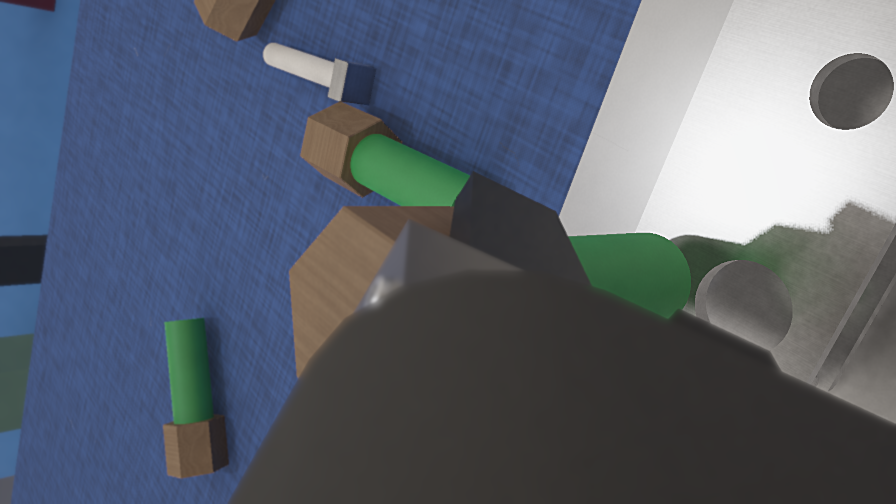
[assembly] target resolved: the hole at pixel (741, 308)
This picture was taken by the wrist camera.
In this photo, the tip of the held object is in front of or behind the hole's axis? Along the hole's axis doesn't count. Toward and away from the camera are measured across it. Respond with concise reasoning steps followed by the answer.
Tip at (645, 279), hole at (741, 308)
Gap along the axis ≈ 15.0 mm
Pushed straight in, it lands at (671, 275)
Its miss has a component of 59.5 px away from the viewer
Scale that way ≈ 3.66 px/mm
Offset = 59.5 / 3.66 = 16.3 mm
Answer: Behind
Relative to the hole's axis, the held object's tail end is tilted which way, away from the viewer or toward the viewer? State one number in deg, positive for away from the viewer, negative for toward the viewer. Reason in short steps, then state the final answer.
Tip at (645, 279)
20 mm back along its center line: (604, 285)
If it were straight, that would be at (604, 285)
The difference has a component of 0.0 px away from the viewer
At about 3.69 px/mm, that's 0.0 / 3.69 = 0.0 mm
Its tail end leans asin(0.0 / 20) = 0° that way
Answer: 0
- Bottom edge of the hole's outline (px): (753, 355)
